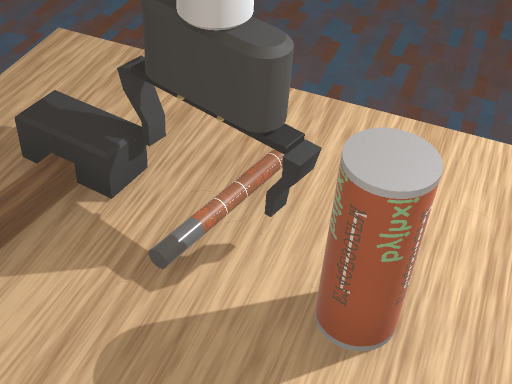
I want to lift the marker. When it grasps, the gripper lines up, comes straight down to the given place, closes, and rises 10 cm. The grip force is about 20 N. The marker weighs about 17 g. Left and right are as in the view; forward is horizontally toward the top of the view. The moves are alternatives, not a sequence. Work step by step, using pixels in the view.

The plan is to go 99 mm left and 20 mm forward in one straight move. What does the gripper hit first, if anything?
Path of the gripper's tip: (212, 172) to (75, 149)
Height above the table: 38 mm to 38 mm
After 9 mm, a finger hits the mallet at (132, 138).
Answer: The mallet

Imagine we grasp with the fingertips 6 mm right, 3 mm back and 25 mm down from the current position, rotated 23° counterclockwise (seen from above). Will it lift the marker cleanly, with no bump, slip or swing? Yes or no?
Open fingertips: (151, 186) and (291, 218)
Their height above the table: 13 mm
Way in: clear.
The fingers overlap it by 3 mm from their tips.
They meet a corner or a slope.
That's too steep for friction to hold.
Answer: No
